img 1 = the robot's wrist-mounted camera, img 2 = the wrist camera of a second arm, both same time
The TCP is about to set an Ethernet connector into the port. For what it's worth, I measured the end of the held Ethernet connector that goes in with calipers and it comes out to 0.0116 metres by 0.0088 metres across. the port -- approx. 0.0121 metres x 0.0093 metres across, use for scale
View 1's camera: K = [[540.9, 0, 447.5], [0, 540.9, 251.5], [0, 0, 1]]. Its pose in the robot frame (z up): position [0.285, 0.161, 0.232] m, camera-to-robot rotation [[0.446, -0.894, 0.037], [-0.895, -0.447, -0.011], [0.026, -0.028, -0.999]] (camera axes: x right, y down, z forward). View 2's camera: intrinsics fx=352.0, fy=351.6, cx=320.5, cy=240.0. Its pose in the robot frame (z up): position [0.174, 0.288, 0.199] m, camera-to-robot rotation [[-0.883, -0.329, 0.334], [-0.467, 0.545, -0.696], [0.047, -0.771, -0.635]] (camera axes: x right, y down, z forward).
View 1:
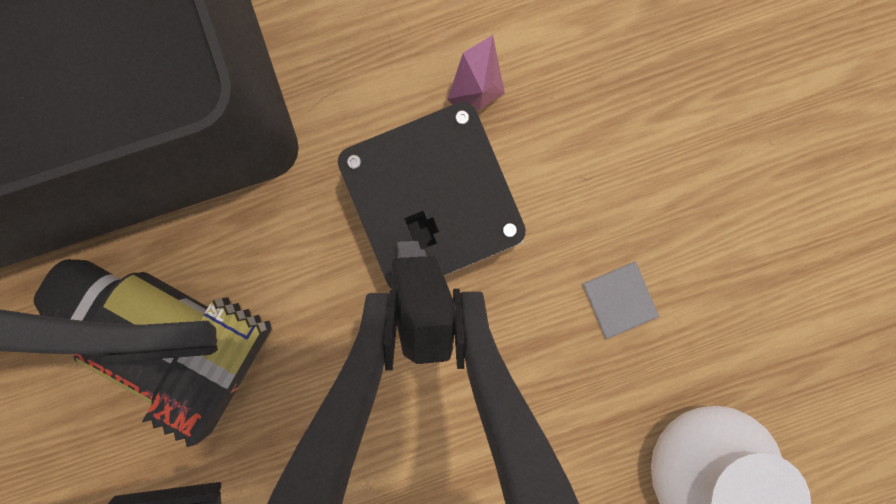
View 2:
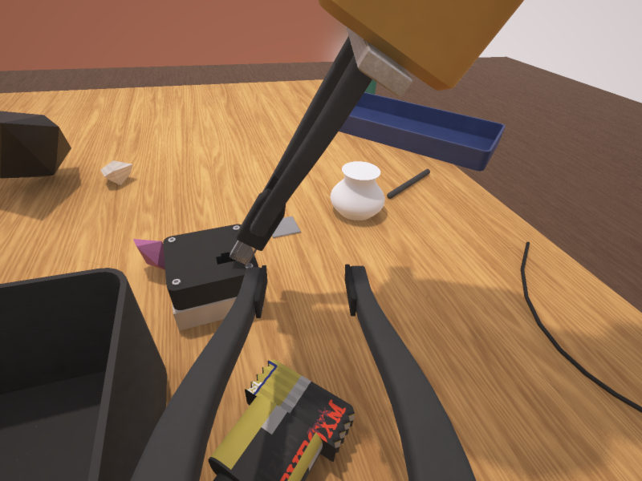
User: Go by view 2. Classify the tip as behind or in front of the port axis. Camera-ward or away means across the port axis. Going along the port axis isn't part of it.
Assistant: in front

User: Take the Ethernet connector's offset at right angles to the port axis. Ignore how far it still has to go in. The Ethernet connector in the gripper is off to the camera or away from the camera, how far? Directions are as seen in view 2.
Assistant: To the camera, 6.7 mm.
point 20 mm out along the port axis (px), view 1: [418, 226]
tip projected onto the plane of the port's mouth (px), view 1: [408, 257]
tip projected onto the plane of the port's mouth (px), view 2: [239, 264]
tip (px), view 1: [407, 256]
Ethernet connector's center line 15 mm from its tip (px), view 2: [250, 240]
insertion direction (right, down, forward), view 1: [-0.03, 0.03, 1.00]

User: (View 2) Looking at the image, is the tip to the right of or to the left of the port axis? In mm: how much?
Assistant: right, 7.1 mm

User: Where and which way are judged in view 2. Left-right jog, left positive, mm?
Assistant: 7.1 mm
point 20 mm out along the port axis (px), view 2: [222, 233]
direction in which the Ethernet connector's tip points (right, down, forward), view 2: [-0.53, 0.75, 0.40]
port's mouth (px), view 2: [226, 258]
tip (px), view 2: [238, 258]

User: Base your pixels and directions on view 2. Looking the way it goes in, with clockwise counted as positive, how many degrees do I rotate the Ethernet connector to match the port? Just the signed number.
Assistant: -22

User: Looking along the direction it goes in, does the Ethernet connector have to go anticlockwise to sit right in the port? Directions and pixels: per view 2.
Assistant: Yes
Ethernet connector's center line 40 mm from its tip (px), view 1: [428, 328]

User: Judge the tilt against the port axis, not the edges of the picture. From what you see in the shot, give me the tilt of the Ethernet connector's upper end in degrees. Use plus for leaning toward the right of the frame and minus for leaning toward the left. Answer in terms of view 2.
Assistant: 31°
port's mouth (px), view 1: [420, 230]
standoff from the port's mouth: 4.3 mm

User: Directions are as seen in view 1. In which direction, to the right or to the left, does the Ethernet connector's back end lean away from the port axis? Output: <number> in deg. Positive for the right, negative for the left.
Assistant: 10

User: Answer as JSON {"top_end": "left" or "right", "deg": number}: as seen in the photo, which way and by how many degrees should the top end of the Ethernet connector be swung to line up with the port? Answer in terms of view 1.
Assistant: {"top_end": "left", "deg": 10}
